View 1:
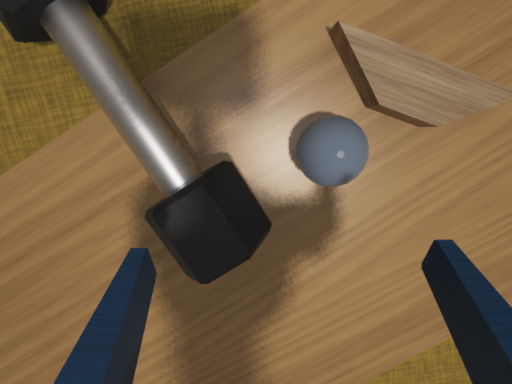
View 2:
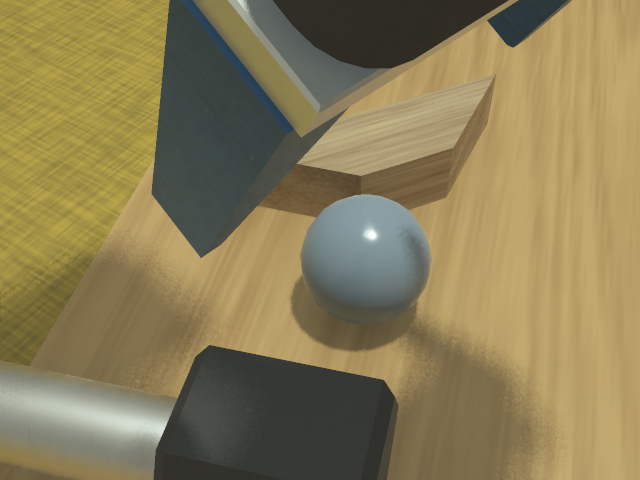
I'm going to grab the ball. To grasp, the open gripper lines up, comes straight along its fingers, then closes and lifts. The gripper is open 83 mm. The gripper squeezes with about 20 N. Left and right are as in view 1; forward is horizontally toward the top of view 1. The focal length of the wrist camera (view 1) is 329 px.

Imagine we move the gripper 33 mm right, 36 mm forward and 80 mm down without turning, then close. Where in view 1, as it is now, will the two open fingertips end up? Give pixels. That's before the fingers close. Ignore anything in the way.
(257, 133) and (417, 129)

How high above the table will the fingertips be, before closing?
25 mm

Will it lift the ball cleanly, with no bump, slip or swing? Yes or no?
Yes

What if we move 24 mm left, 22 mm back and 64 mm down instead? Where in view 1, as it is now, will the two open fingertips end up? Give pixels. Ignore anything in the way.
(144, 250) and (309, 246)

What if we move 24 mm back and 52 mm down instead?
(188, 263) and (364, 258)

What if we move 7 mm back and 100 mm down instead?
(202, 203) and (340, 199)

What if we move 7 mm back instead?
(153, 282) and (424, 274)
